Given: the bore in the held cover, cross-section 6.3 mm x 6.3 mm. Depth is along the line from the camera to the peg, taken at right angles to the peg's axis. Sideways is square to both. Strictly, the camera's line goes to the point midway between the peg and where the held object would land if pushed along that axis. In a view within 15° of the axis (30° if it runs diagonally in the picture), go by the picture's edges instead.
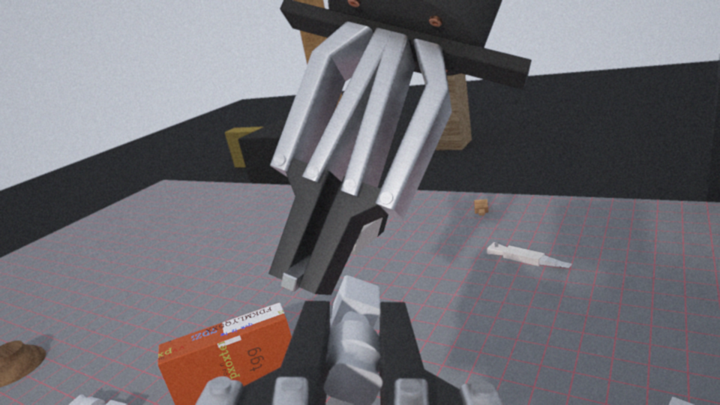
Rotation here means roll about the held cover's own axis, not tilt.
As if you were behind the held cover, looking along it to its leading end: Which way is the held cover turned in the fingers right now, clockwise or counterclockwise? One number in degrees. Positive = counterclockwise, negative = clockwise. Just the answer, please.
-20
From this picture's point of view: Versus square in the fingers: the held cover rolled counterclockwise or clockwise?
Clockwise
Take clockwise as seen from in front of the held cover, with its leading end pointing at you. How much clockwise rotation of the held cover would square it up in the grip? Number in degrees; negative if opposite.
20
